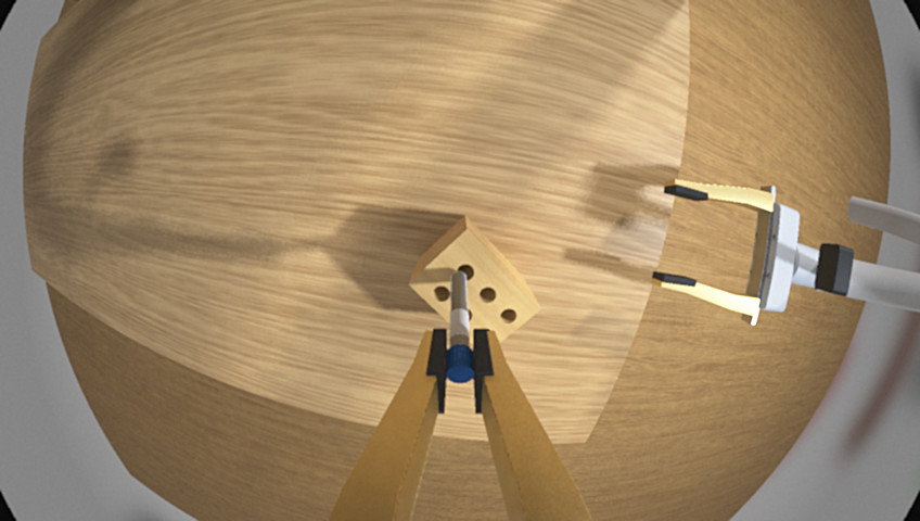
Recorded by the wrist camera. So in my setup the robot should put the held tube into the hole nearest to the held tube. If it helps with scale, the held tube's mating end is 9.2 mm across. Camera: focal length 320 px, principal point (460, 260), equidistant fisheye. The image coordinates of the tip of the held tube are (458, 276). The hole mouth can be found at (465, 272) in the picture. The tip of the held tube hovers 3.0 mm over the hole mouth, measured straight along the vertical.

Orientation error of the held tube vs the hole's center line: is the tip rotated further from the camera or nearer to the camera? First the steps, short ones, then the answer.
Tip at (458, 276)
50 mm back along its center line: (459, 332)
If it were straight, that would be at (457, 312)
The difference has a component of 21.1 px further from the camera
At about 1.95 px/mm, that's 21.1 / 1.95 = 10.8 mm
Its tail end leans asin(10.8 / 50) = 12° that way, so its tip points nearer to the camera
Answer: Nearer
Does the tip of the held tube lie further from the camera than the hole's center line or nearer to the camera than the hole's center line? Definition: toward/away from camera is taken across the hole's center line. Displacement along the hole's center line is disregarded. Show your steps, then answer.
Tip at (458, 276), hole at (465, 272)
Gap along the axis ≈ 3.0 mm
Pushed straight in, it lands at (458, 275)
Its miss has a component of 2.3 px further from the camera
Scale that way ≈ 1.58 px/mm
Offset = 2.3 / 1.58 = 1.5 mm
Answer: Further
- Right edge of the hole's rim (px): (474, 272)
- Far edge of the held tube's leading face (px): (458, 282)
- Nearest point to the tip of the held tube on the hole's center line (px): (465, 274)
